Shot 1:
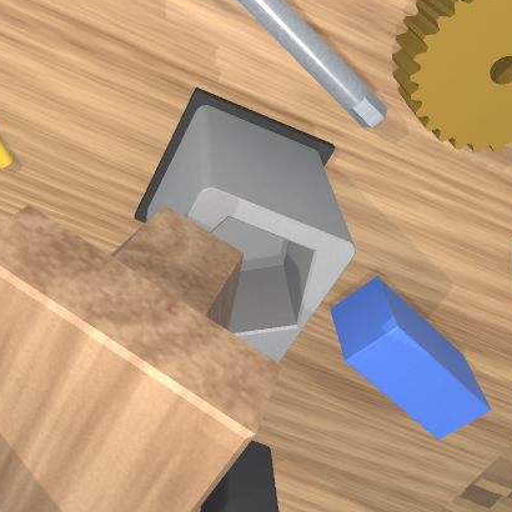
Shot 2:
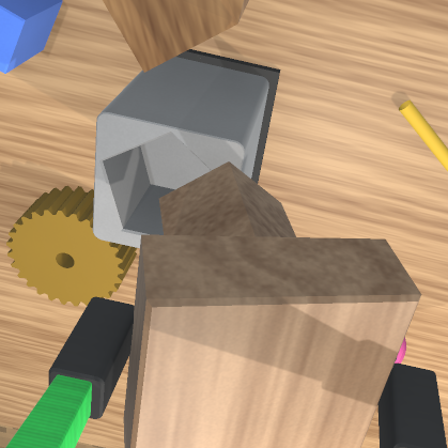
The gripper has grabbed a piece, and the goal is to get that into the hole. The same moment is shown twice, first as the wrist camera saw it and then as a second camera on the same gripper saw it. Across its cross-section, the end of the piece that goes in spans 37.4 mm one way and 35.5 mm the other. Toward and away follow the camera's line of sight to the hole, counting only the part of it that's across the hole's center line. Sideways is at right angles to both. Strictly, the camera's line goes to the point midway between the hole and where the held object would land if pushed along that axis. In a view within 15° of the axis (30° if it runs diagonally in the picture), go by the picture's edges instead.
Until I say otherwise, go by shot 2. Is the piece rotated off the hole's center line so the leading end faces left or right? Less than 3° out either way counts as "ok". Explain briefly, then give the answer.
Leading end at (219, 217)
50 mm back along its center line: (251, 334)
If it were straight, that would be at (176, 332)
The difference has a component of 69.1 px right
At about 4.22 px/mm, that's 69.1 / 4.22 = 16.4 mm
Its tail end leans asin(16.4 / 50) = 19° that way, so its leading end points left
Answer: left
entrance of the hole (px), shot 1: (242, 284)
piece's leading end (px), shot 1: (178, 274)
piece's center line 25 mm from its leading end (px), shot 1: (142, 321)
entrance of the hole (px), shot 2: (164, 194)
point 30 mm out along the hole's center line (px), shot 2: (133, 249)
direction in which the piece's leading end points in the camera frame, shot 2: [-0.26, -0.52, 0.81]
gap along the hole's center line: 6.7 mm
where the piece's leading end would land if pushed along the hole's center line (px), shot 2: (223, 206)
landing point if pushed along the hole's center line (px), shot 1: (178, 260)
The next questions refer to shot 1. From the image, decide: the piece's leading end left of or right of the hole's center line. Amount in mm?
17.0 mm left
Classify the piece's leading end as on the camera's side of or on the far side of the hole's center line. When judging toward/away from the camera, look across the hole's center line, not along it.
camera's side
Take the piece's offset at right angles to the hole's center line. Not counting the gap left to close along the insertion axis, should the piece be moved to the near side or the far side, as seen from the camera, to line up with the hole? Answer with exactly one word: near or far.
far
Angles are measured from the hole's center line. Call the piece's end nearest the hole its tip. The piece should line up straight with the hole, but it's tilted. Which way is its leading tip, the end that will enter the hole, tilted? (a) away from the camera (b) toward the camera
a
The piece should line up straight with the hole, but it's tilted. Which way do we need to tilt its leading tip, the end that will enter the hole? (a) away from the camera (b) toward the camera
b
